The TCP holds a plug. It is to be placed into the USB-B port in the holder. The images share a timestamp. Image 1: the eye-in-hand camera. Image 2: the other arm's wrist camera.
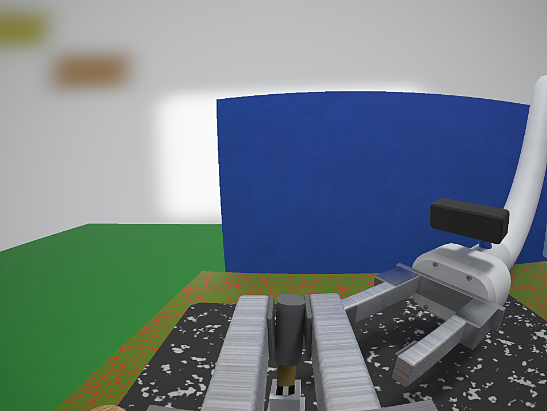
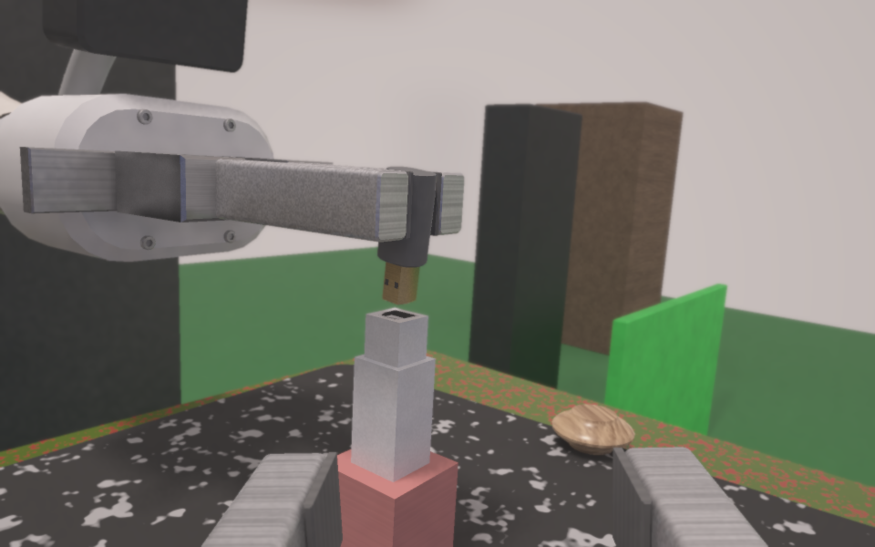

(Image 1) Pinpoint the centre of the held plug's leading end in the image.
[285, 381]
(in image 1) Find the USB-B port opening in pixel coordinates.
[285, 388]
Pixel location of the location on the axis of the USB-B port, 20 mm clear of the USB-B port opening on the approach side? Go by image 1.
[284, 352]
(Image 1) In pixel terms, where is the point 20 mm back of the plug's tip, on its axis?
[288, 340]
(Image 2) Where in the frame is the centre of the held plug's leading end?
[397, 299]
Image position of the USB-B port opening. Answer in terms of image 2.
[397, 315]
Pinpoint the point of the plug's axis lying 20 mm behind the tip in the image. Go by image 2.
[404, 233]
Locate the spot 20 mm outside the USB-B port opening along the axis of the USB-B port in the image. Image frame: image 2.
[400, 246]
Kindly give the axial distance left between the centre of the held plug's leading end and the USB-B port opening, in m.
0.0046
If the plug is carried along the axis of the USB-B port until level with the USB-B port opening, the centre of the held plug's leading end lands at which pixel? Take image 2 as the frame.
[396, 314]
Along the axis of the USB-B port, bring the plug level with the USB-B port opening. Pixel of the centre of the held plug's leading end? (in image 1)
[285, 389]
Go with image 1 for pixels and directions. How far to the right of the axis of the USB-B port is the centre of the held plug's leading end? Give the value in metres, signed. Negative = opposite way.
0.0000
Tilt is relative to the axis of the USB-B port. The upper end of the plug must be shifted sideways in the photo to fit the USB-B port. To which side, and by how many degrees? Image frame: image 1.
Left, 5°
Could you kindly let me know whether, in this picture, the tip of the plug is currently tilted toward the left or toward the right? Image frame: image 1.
The tip is tilted toward the left.
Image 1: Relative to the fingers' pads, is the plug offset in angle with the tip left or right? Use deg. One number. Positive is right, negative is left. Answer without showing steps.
-4
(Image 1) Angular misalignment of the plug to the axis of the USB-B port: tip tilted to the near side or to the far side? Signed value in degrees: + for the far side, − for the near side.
-8
